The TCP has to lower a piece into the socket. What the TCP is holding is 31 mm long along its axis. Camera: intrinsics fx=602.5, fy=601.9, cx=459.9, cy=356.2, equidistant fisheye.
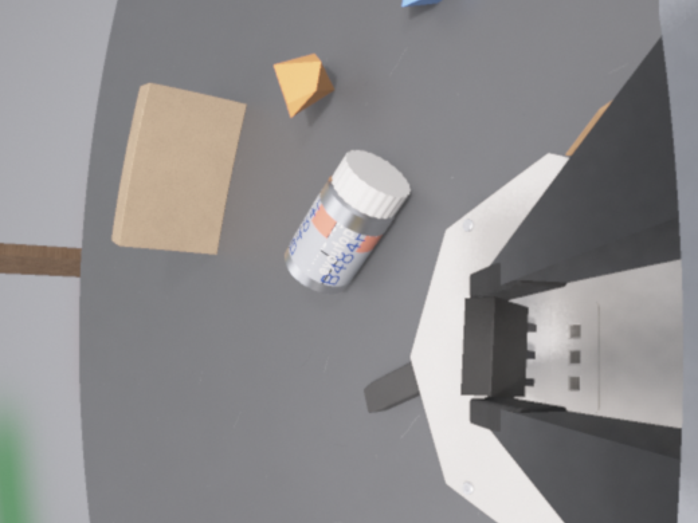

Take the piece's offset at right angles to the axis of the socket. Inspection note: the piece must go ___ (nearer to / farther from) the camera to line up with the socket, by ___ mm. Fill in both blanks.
Nearer to, 6.5 mm
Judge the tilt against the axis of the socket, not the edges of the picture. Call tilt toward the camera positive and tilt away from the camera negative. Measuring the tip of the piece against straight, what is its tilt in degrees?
-10°
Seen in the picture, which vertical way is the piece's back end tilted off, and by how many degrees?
Up, 4°
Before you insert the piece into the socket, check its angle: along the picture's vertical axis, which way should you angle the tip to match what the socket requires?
Up
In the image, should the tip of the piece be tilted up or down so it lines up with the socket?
up
